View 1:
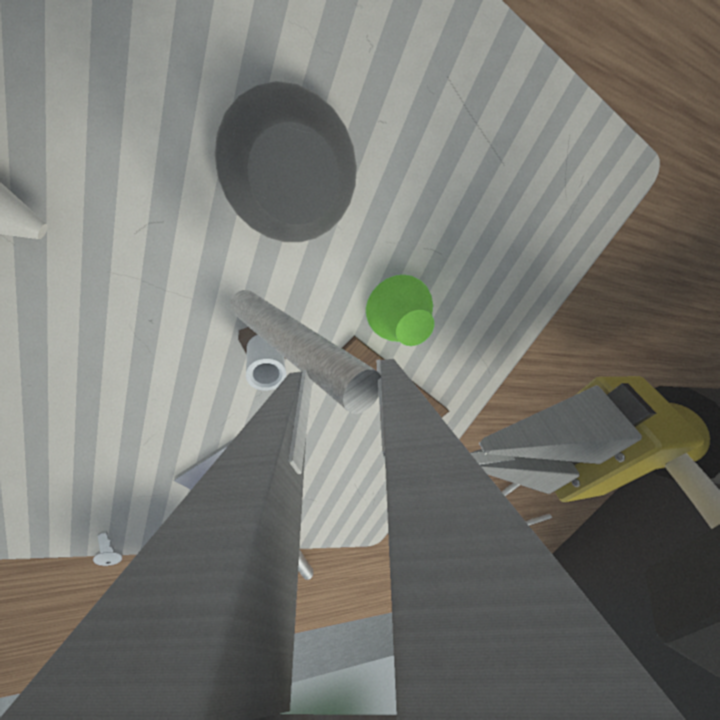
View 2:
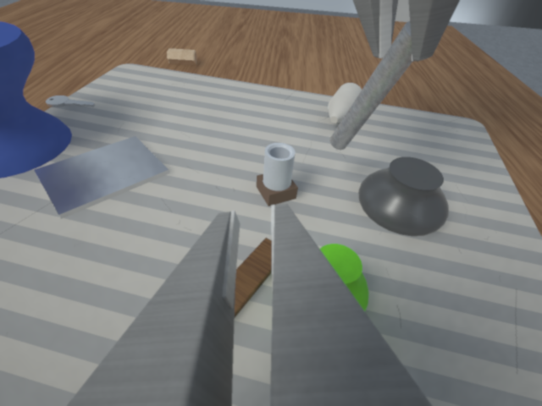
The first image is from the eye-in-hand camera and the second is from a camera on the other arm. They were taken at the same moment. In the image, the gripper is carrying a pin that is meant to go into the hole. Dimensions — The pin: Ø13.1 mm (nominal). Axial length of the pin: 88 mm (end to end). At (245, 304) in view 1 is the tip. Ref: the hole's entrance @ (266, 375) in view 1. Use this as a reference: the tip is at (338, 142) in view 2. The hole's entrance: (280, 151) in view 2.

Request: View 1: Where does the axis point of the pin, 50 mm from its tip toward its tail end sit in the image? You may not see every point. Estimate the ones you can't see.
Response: (296, 342)
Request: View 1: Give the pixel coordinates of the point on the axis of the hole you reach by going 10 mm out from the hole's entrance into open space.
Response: (266, 386)
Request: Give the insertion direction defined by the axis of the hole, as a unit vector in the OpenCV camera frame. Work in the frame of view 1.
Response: [-0.25, -0.55, 0.80]
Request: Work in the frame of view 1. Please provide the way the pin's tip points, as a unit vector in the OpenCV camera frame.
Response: [-0.60, -0.38, 0.70]
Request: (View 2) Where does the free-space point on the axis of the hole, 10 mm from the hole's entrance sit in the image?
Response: (281, 138)
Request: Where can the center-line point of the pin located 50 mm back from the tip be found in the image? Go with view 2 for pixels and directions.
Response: (374, 91)
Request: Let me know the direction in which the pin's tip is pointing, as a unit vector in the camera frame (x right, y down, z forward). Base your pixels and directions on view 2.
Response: [-0.21, 0.40, 0.89]
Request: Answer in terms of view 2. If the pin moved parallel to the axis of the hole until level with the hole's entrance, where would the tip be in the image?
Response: (337, 145)
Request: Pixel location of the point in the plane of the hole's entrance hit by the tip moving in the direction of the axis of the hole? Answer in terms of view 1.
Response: (245, 301)
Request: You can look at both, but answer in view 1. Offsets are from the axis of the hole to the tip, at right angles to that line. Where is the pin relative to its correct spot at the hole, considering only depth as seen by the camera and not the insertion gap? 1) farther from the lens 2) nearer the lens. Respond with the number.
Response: 2
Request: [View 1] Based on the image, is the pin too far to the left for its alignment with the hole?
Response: Yes
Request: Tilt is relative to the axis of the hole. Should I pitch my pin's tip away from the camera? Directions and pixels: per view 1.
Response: No.
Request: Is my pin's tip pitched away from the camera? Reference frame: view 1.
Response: Yes.
